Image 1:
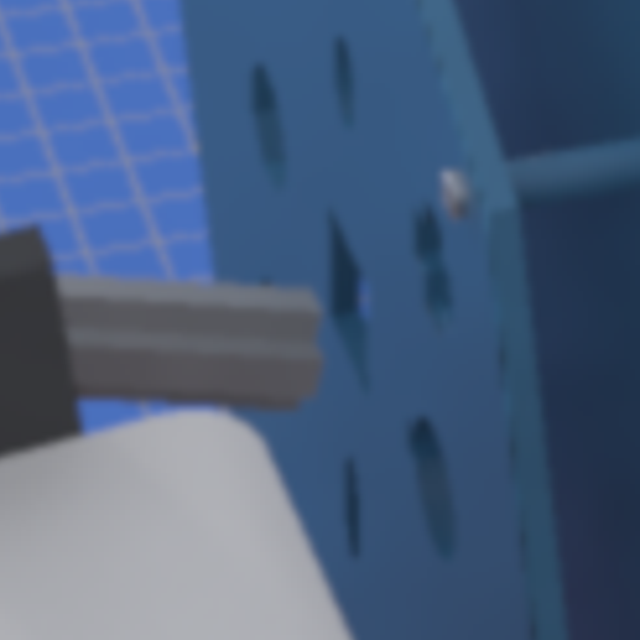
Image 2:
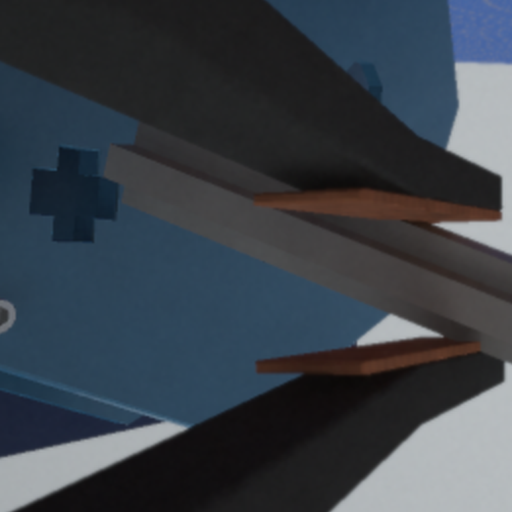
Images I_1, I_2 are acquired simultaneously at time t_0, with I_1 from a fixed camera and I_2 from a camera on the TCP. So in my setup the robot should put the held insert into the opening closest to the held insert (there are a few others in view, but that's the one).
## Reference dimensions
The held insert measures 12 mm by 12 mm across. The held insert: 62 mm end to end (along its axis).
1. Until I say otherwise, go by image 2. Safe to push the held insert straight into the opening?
Not yet. Swing the held insert's tail end 16° up in the image, pivoting on its tip. Roll it 6° clockwise, as seen from its tail end. Shift the held insert 5 mm down in the image and 3 mm farther from the camera. Then guide it straight in.
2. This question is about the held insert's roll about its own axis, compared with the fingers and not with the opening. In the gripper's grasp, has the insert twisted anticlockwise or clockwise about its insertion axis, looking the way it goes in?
Anticlockwise
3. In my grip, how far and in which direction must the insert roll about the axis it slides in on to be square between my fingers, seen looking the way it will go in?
6° clockwise
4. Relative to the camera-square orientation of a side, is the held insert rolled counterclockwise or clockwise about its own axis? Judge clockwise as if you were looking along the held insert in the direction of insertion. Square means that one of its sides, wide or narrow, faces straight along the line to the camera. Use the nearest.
Counterclockwise
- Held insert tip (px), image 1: (304, 350)
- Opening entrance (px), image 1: (432, 266)
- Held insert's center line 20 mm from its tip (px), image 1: (120, 339)
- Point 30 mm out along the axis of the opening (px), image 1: (152, 316)
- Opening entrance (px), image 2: (76, 194)
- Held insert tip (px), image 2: (144, 161)
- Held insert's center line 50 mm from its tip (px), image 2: (457, 286)
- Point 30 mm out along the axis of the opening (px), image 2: (252, 208)
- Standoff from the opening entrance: 15 mm
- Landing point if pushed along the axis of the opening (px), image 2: (58, 155)
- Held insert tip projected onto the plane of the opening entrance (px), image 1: (441, 326)
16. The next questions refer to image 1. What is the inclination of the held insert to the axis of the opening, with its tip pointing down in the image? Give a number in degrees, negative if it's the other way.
13
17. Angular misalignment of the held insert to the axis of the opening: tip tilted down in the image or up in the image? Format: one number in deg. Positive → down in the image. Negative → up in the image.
13
